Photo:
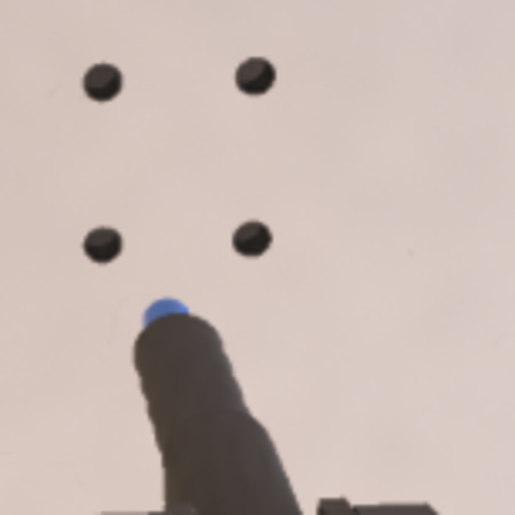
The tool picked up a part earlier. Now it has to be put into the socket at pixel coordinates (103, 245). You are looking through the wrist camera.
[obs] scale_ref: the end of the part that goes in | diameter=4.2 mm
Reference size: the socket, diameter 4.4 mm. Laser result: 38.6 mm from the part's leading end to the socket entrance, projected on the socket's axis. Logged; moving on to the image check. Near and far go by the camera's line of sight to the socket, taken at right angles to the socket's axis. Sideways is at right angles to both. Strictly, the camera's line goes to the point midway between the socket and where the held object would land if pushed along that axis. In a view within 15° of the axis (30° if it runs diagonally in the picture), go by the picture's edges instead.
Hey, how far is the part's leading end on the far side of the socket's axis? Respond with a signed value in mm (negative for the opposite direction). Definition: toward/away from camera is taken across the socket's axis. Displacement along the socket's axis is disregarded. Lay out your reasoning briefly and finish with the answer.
Leading end at (166, 319), socket at (103, 245)
Gap along the axis ≈ 38.6 mm
Pushed straight in, it lands at (97, 158)
Its miss has a component of 83.3 px towards the camera
Scale that way ≈ 8.52 px/mm
Offset = 83.3 / 8.52 = 9.8 mm
So: -9.8
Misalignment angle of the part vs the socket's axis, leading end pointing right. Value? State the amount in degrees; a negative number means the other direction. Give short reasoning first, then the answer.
Leading end at (166, 319)
20 mm back along its center line: (207, 440)
If it were straight, that would be at (218, 440)
The difference has a component of 9.9 px left
At about 13.34 px/mm, that's 9.9 / 13.34 = 0.7 mm
Its back end leans asin(0.7 / 20) = 2° that way, so its leading end points right
So: 2
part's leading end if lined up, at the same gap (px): (172, 425)
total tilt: 2°
